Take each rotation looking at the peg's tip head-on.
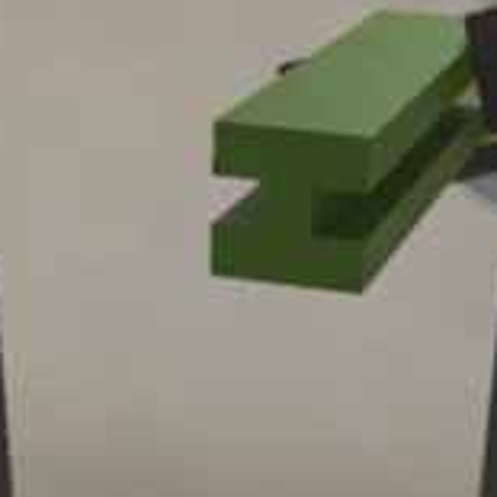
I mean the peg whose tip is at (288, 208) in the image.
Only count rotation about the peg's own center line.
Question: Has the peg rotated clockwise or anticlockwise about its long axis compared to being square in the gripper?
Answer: clockwise
